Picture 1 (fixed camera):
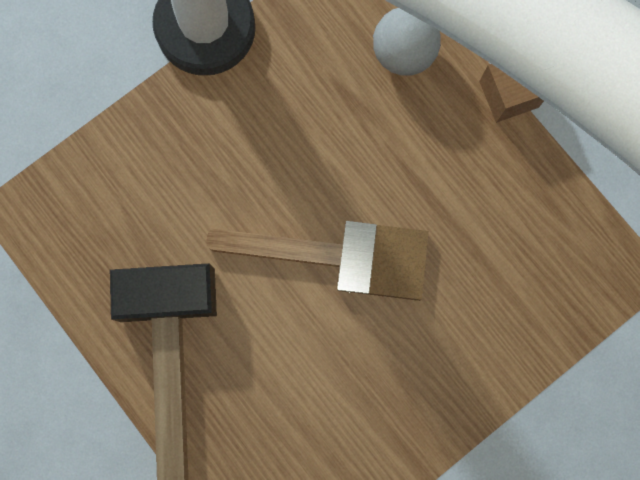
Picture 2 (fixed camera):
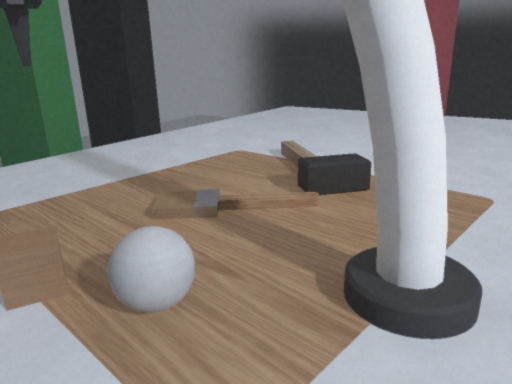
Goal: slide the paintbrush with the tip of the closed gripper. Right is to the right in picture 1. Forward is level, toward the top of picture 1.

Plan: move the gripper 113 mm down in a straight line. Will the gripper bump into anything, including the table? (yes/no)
no
